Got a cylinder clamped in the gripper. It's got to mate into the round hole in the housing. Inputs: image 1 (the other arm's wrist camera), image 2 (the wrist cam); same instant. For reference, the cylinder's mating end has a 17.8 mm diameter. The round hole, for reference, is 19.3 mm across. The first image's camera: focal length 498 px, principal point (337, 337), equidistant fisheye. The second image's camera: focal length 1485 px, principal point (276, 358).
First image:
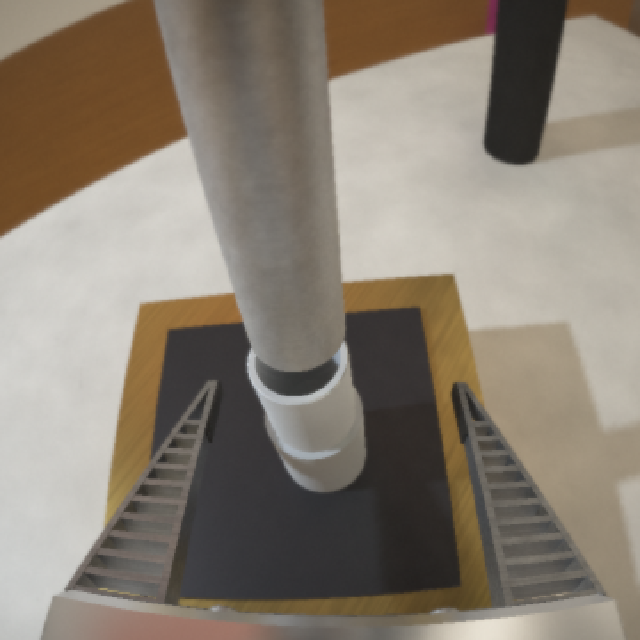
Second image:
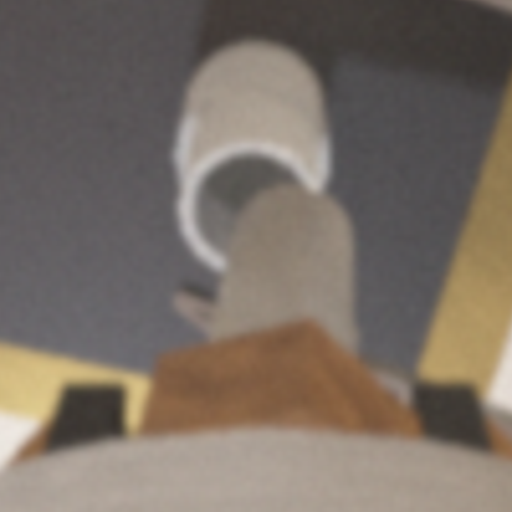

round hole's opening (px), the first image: (297, 358)
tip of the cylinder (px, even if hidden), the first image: (297, 334)
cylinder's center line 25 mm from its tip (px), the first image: (278, 232)
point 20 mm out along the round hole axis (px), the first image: (281, 303)
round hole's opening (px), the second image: (251, 209)
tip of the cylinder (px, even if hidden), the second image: (292, 240)
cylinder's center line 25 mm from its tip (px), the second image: (286, 297)
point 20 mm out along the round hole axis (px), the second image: (250, 253)
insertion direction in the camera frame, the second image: [0.00, -0.41, 0.91]
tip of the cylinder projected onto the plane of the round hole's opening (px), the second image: (290, 202)
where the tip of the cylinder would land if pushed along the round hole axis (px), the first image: (309, 380)
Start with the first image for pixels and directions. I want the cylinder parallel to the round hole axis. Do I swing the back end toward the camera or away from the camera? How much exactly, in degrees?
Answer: 2.6° toward
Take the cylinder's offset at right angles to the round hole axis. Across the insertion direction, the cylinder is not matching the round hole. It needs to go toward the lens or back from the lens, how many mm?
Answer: Back from the lens, 6.2 mm.
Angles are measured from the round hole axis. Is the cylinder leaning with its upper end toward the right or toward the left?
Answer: Its upper end is leaning toward the right.
